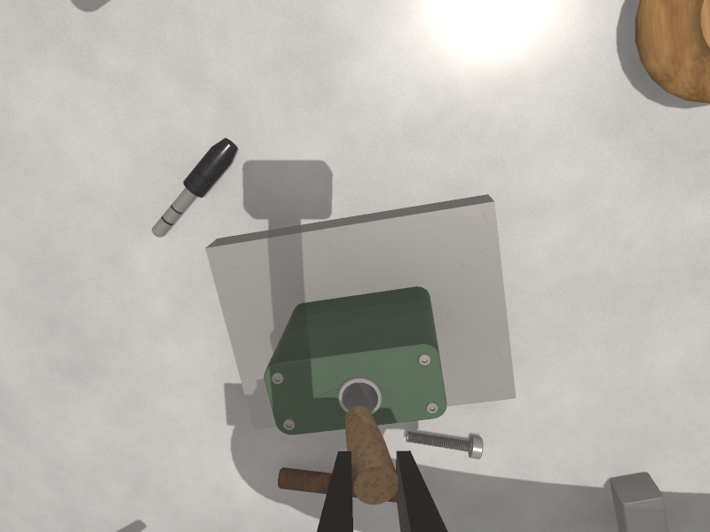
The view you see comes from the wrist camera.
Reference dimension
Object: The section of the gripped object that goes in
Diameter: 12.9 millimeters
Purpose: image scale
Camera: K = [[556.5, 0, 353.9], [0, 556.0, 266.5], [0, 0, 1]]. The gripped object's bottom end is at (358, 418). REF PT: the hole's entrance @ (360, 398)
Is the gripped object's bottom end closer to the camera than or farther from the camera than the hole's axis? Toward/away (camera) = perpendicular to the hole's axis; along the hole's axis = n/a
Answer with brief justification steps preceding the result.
Leading end at (358, 418), hole at (360, 398)
Gap along the axis ≈ 5.8 mm
Pushed straight in, it lands at (359, 409)
Its miss has a component of 11.0 px farther from the camera
Scale that way ≈ 2.39 px/mm
Offset = 11.0 / 2.39 = 4.6 mm
So: Farther
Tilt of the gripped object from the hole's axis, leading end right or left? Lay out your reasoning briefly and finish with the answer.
Leading end at (358, 418)
30 mm back along its center line: (373, 473)
If it were straight, that would be at (352, 473)
The difference has a component of 20.9 px right
At about 3.27 px/mm, that's 20.9 / 3.27 = 6.4 mm
Its rear end leans asin(6.4 / 30) = 12° that way, so its leading end points left
So: Left
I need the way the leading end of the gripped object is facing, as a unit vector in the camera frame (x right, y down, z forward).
[-0.14, -0.30, 0.94]
